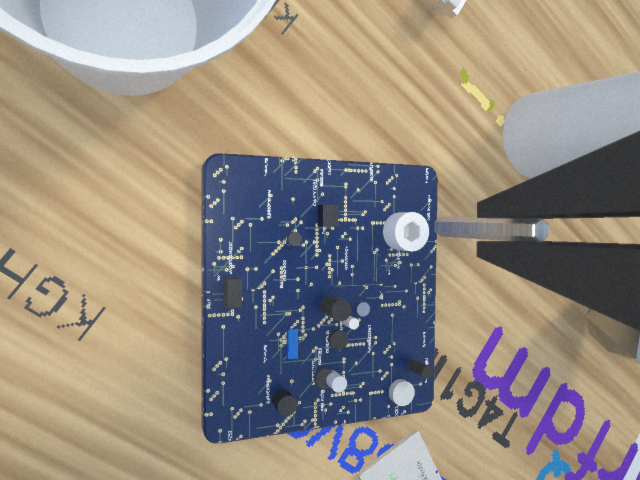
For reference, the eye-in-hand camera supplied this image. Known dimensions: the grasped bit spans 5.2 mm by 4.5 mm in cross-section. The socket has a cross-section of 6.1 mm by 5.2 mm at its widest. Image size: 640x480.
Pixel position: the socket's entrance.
x=412, y=231
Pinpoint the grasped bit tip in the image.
x=440, y=226
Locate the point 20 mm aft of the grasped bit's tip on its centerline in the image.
x=498, y=228
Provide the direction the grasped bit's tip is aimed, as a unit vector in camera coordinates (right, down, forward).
[-0.43, -0.05, 0.90]
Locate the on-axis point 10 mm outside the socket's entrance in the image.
x=431, y=232
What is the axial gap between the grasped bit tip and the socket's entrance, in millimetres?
15.4 mm
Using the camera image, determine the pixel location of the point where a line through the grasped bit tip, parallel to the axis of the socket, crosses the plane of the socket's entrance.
x=409, y=226
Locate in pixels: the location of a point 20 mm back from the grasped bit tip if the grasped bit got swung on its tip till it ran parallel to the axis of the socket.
x=493, y=227
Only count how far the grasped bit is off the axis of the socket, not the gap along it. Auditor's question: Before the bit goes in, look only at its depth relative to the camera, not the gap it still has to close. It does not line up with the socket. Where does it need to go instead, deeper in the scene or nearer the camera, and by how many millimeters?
Deeper in the scene, 1.1 mm
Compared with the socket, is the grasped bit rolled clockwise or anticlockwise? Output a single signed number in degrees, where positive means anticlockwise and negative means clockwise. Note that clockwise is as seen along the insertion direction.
0
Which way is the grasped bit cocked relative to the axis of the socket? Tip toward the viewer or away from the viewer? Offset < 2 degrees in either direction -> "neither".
toward
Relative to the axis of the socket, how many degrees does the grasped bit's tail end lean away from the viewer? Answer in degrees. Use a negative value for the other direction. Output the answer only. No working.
+4
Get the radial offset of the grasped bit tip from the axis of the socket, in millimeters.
2.0 mm
